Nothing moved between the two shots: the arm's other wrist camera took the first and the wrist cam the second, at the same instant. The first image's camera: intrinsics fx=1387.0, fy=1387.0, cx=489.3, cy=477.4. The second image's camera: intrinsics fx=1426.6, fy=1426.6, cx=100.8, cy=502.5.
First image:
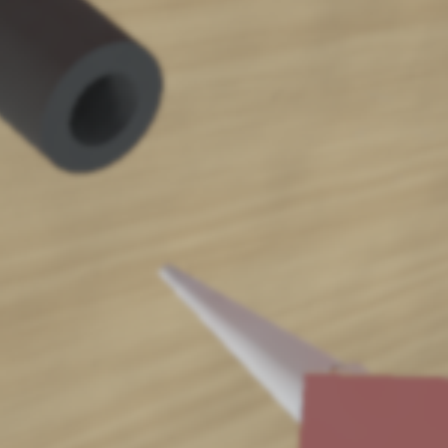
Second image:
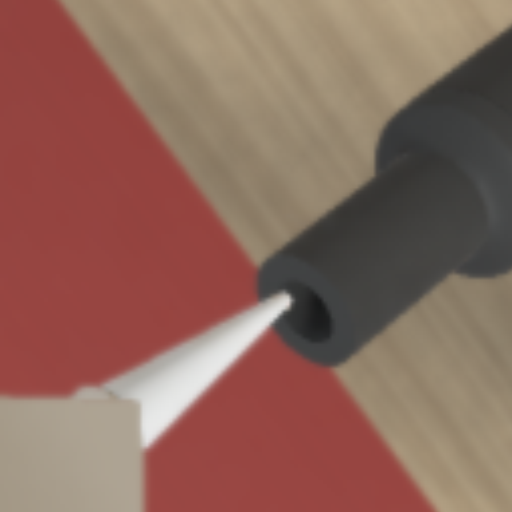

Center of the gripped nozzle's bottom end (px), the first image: (165, 269)
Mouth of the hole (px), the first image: (104, 110)
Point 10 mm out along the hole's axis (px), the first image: (175, 170)
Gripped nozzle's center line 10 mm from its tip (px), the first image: (237, 326)
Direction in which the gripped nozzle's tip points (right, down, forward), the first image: [-0.75, -0.58, 0.31]
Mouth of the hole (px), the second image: (304, 311)
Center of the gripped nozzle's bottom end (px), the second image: (286, 298)
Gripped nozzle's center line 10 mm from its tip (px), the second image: (210, 353)
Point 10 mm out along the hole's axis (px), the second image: (240, 362)
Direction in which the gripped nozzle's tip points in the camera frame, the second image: [0.75, -0.56, 0.36]
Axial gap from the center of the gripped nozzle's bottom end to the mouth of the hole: 9 mm
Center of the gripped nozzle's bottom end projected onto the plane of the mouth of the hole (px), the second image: (348, 249)
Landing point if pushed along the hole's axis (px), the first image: (104, 215)

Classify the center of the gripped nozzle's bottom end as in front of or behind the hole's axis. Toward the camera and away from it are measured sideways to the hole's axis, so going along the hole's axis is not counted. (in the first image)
Behind

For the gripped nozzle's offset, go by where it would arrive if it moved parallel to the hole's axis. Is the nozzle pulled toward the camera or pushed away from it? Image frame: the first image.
pushed

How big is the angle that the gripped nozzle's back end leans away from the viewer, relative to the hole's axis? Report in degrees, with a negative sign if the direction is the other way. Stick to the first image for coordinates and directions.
0

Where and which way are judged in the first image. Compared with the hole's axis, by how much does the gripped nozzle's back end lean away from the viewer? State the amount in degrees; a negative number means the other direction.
0

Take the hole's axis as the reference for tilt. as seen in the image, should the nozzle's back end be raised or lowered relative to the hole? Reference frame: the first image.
it should be lowered.

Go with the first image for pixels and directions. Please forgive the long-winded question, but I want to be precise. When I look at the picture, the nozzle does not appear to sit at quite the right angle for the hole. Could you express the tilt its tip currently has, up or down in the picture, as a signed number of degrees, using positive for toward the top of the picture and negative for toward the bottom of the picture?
-3°
